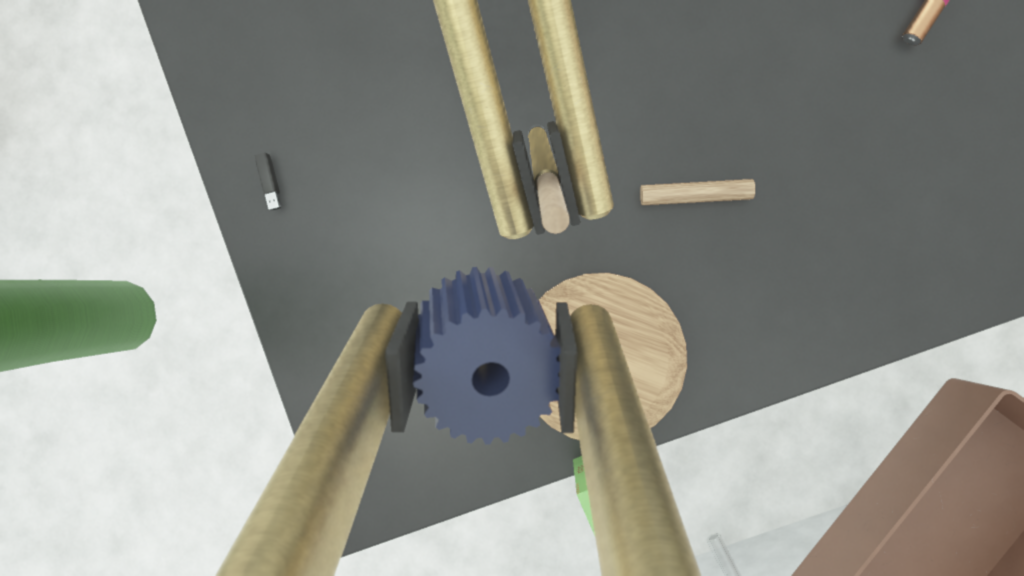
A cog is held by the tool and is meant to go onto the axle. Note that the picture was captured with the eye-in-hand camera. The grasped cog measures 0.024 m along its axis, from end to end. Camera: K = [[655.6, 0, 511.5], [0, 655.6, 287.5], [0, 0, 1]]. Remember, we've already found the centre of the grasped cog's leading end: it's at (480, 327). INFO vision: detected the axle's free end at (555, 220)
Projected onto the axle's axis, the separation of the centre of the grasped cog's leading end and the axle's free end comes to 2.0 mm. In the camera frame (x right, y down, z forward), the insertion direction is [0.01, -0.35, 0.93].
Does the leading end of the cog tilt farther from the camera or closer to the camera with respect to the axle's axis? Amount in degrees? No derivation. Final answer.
0°
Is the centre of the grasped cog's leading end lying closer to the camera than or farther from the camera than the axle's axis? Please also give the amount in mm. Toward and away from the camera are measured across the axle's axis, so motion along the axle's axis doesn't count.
23.8 mm farther
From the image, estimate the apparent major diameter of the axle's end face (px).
27
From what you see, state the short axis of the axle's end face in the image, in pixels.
26
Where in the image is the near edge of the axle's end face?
(555, 207)
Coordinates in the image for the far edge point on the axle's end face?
(555, 233)
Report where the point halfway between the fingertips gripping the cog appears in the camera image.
(487, 337)
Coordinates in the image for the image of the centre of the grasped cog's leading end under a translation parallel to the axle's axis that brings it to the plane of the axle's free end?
(480, 324)
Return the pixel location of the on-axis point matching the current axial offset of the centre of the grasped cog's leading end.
(556, 222)
